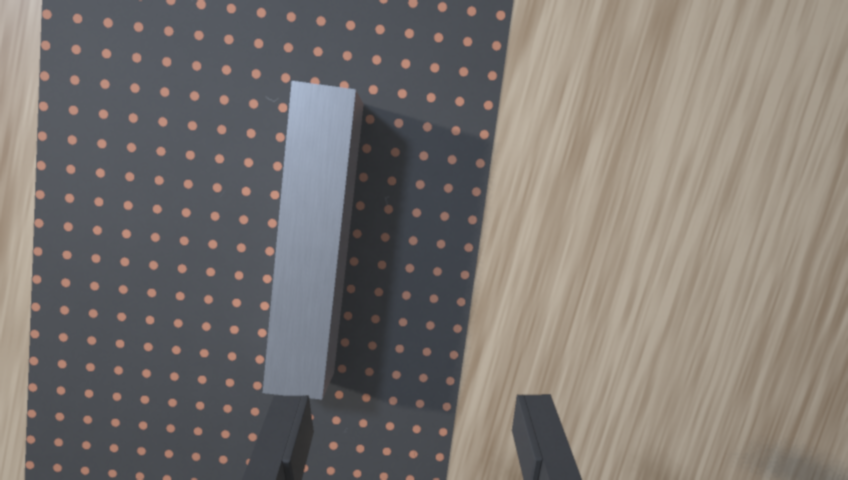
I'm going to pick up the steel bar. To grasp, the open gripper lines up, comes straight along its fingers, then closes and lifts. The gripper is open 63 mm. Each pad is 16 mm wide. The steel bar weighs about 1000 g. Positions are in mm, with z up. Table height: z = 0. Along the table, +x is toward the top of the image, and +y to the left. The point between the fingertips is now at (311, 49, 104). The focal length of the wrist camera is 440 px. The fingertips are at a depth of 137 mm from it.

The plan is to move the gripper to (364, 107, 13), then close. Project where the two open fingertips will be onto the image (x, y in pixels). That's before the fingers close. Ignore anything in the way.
(233, 223) and (359, 224)

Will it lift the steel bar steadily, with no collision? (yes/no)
yes

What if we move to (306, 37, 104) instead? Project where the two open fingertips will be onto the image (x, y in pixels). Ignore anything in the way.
(351, 428) and (551, 427)

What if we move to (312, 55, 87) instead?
(304, 389) and (485, 388)

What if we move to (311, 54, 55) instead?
(325, 355) and (474, 355)

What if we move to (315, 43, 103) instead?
(331, 399) and (531, 398)

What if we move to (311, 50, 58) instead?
(335, 358) and (486, 358)
